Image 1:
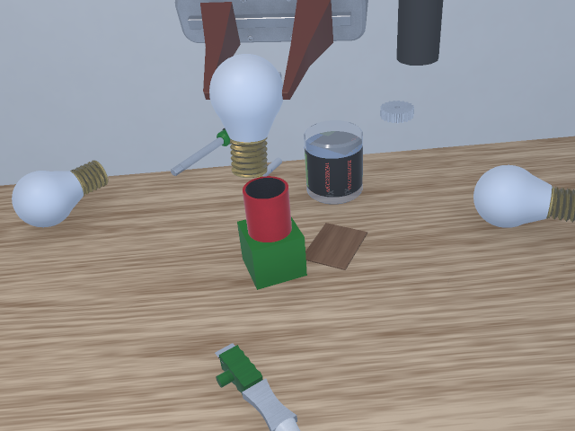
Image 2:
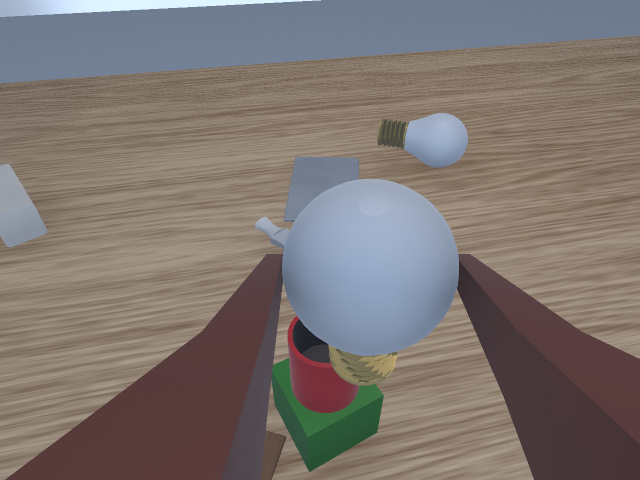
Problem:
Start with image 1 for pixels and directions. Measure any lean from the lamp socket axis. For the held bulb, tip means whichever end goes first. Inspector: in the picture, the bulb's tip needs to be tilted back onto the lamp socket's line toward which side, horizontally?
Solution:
Right
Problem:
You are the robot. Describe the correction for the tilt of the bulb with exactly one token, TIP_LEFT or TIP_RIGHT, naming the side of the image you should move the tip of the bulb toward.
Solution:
TIP_RIGHT
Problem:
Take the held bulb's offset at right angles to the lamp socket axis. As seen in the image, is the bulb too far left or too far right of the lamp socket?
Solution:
Too far left
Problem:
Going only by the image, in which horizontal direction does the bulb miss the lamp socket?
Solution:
Leftward
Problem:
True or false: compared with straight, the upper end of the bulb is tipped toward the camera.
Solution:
False
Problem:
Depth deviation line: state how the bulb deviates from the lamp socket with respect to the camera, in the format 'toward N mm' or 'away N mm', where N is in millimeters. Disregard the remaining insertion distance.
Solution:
away 16 mm
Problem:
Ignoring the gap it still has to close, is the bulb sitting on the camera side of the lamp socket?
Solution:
No
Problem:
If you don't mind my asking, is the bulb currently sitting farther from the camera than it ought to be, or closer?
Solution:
farther
